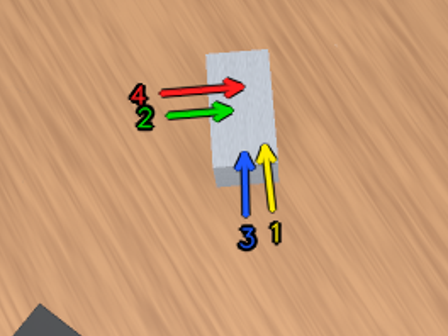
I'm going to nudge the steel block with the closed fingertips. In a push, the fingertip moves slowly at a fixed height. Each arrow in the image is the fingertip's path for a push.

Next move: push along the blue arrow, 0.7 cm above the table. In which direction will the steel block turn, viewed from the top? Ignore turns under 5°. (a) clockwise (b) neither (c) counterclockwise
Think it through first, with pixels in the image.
The push goes from (245, 214) to (244, 154).
In the image, it goes mostly up.
The center of mass is at (242, 118). Projected to the push's height, it's at (243, 125).
The push's line passes through the center of mass.
Pushing up, through the center of mass, slides it with almost no turn.
Answer: b
